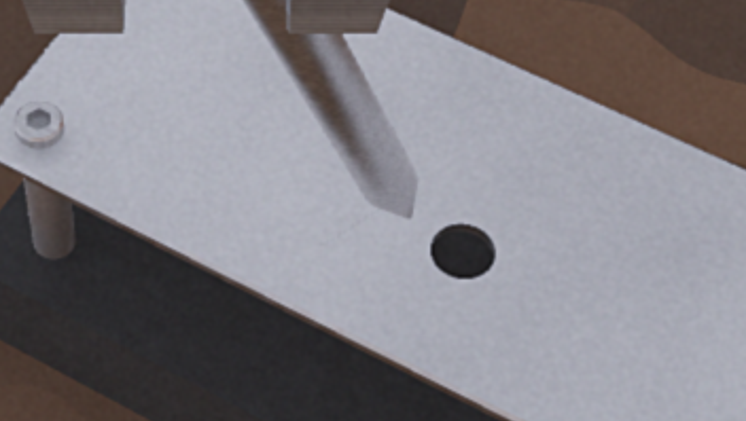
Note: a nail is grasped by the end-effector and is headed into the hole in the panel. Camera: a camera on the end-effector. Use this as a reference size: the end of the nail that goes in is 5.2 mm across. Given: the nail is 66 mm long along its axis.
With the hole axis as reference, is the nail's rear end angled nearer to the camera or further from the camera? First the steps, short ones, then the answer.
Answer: Tip at x=408, y=215
30 mm back along its center line: x=326, y=74
If it were straight, that would be at x=443, y=12
The difference has a component of 67.2 px nearer to the camera
At about 9.97 px/mm, that's 67.2 / 9.97 = 6.7 mm
Its rear end leans asin(6.7 / 30) = 13° that way, so its tip points further from the camera
Answer: Nearer
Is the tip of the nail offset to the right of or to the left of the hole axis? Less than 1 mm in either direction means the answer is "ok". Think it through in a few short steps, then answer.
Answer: Tip at x=408, y=215, hole at x=462, y=251
Gap along the axis ≈ 16.5 mm
Pushed straight in, it lands at x=393, y=303
Its miss has a component of 58.0 px to the left
Scale that way ≈ 9.87 px/mm
Offset = 58.0 / 9.87 = 5.9 mm
Answer: Left
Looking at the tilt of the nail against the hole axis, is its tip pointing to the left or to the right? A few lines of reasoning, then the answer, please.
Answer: Tip at x=408, y=215
30 mm back along its center line: x=326, y=74
If it were straight, that would be at x=443, y=12
The difference has a component of 101.2 px to the left
At about 12.59 px/mm, that's 101.2 / 12.59 = 8.0 mm
Its rear end leans asin(8.0 / 30) = 15° that way, so its tip points to the right
Answer: Right
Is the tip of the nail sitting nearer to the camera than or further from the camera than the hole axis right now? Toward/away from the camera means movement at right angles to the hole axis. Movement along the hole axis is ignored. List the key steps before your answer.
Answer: Tip at x=408, y=215, hole at x=462, y=251
Gap along the axis ≈ 16.5 mm
Pushed straight in, it lands at x=393, y=303
Its miss has a component of 64.5 px nearer to the camera
Scale that way ≈ 8.35 px/mm
Offset = 64.5 / 8.35 = 7.7 mm
Answer: Nearer
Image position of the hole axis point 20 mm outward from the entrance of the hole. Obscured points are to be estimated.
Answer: x=488, y=139
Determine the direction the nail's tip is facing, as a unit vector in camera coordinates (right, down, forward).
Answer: [0.31, 0.35, 0.88]
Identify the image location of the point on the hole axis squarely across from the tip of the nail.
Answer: x=483, y=160
